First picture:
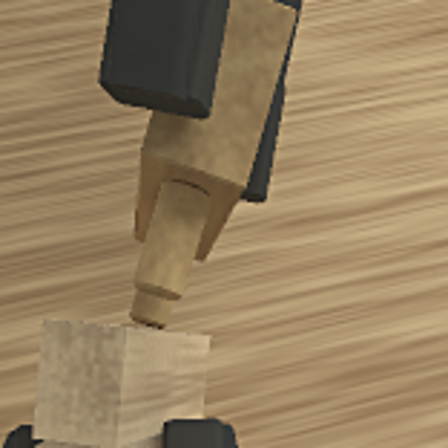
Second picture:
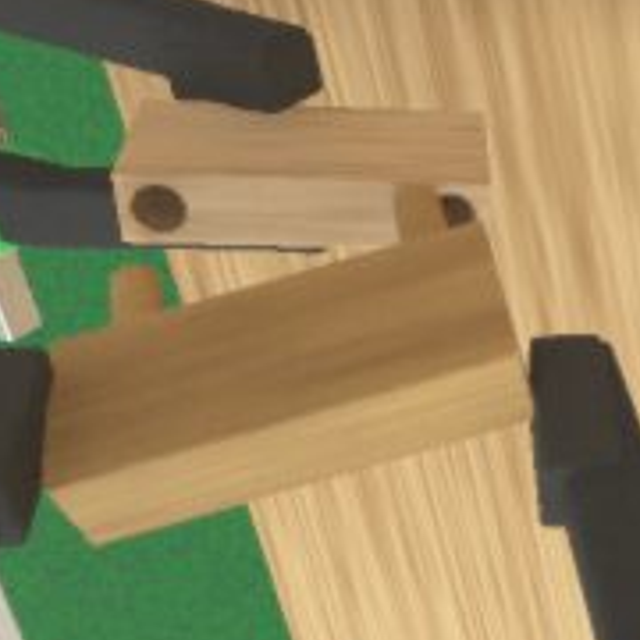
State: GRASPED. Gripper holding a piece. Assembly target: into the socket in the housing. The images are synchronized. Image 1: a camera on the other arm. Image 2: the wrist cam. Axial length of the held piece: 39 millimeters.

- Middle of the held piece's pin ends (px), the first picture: (151, 311)
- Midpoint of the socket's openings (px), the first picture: (141, 328)
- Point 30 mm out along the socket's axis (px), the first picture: (159, 137)
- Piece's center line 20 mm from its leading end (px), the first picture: (187, 189)
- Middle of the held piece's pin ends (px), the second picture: (276, 238)
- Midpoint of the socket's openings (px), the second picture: (306, 213)
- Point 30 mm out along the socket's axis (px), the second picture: (290, 341)
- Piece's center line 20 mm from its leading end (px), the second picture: (287, 339)
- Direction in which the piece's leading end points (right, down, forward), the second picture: [-0.22, -0.74, 0.64]
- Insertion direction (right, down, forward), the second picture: [-0.08, -0.63, 0.77]
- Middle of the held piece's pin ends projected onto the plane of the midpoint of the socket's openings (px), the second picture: (278, 227)
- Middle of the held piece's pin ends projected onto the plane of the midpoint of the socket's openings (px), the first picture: (149, 329)
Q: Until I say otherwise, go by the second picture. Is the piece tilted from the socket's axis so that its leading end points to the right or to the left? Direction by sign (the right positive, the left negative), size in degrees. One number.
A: -10.1
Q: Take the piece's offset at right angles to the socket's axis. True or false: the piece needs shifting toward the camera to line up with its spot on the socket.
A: True
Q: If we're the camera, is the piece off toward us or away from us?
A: away from us
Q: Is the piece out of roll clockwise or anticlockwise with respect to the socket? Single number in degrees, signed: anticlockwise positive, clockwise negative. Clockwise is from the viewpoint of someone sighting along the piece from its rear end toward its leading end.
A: 16.4
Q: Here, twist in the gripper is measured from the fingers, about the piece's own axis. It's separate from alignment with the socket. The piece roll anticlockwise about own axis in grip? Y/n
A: Yes
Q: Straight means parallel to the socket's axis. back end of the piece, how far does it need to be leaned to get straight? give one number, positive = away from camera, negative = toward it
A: -7.5°
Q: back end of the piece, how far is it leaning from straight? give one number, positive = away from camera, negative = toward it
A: +7.5°
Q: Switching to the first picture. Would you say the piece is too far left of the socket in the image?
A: No
